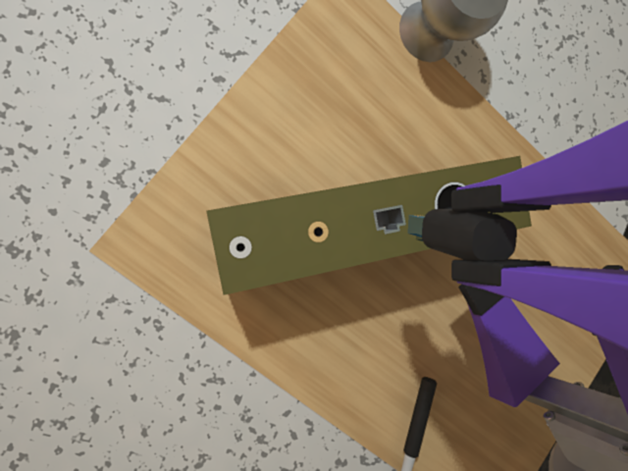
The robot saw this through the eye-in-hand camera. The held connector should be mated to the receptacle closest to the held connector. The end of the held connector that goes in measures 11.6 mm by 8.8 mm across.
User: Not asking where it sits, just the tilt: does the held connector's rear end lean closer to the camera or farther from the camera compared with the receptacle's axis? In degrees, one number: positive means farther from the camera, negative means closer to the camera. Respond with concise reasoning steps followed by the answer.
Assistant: If it were straight, the held connector would be seen about 29° from end-on
It's seen about 27° from end-on
Its rear end leans 29 - 27 = 2° closer to the camera, so its tip points farther from the camera
Answer: -2
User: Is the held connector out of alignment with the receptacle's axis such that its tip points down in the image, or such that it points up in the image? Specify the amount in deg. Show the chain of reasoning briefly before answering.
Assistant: Tip at (422, 224)
30 mm back along its center line: (469, 234)
If it were straight, that would be at (473, 221)
The difference has a component of 12.3 px down in the image
At about 3.41 px/mm, that's 12.3 / 3.41 = 3.6 mm
Its rear end leans asin(3.6 / 30) = 7° that way, so its tip points up in the image
Answer: 7° up
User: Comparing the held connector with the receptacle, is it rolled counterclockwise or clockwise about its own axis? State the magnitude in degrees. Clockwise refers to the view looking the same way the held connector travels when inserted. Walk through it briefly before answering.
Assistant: Across its tip, its midline runs from (421, 236) to (423, 212)
Matched to the receptacle, that would run from (424, 236) to (421, 212)
So it's rolled about 11° clockwise
Answer: 11° clockwise
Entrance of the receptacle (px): (389, 217)
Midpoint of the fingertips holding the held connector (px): (475, 235)
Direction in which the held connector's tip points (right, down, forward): [-0.18, -0.12, 0.98]
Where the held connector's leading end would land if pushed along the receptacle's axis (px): (390, 226)
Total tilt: 7°
